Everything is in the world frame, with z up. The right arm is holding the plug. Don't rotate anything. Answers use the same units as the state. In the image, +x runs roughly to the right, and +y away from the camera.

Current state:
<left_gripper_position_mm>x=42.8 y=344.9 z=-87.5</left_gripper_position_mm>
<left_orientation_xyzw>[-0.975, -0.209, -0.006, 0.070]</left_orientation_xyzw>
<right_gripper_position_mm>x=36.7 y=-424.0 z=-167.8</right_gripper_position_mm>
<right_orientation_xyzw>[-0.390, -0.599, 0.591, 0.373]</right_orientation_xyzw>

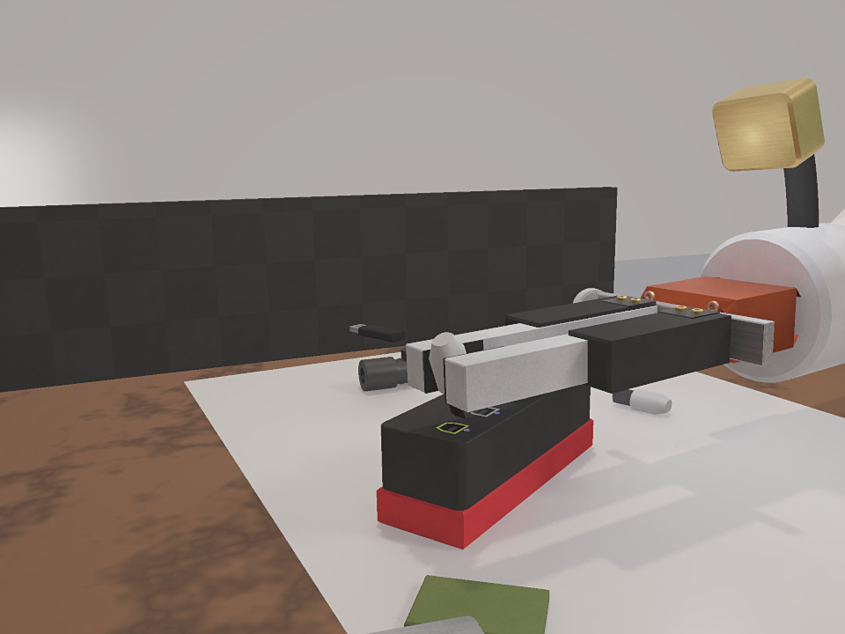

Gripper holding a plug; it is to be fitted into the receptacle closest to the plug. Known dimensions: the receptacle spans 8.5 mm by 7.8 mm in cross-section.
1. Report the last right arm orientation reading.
[-0.390, -0.599, 0.591, 0.373]
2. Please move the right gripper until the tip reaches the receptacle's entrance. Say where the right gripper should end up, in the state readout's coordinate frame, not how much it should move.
x=33.1 y=-418.1 z=-176.4
